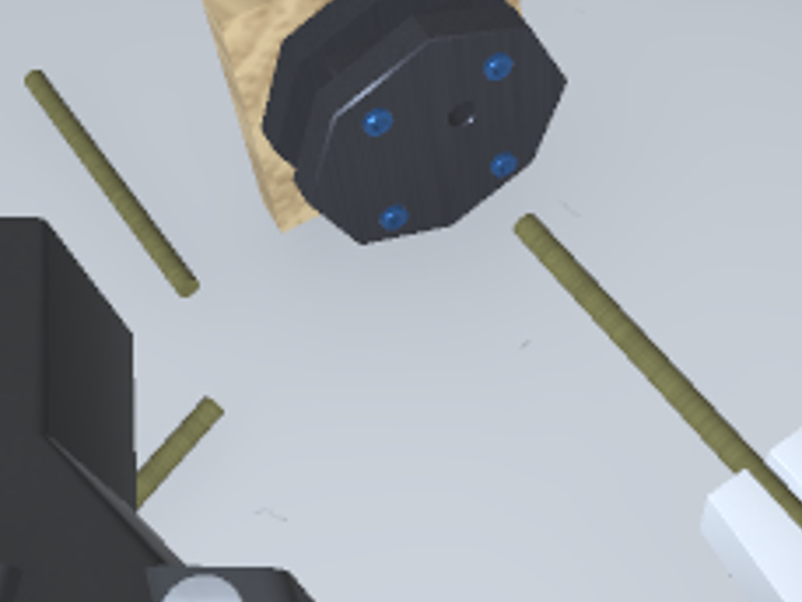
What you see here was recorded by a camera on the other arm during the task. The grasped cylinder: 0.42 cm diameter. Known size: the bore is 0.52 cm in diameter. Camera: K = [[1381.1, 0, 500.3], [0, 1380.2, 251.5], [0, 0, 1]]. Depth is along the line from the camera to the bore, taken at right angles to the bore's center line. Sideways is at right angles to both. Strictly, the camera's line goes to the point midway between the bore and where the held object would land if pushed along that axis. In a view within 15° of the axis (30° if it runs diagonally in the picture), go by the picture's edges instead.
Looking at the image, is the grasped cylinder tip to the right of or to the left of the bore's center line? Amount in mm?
left, 2.3 mm
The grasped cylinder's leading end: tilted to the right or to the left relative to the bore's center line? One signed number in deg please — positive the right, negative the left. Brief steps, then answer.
Leading end at (524, 223)
50 mm back along its center line: (743, 461)
If it were straight, that would be at (713, 481)
The difference has a component of 36.3 px to the right
At about 7.39 px/mm, that's 36.3 / 7.39 = 4.9 mm
Its back end leans asin(4.9 / 50) = 6° that way, so its leading end points to the left
Answer: -6
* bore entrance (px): (462, 114)
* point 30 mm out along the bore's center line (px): (559, 246)
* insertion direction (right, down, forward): [-0.50, -0.71, 0.50]
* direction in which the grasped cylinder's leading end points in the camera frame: [-0.59, -0.66, 0.47]
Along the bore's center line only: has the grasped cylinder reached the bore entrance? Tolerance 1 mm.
no
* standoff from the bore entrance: 23.0 mm
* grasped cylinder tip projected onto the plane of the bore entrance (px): (451, 124)
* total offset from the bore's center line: 2.4 mm
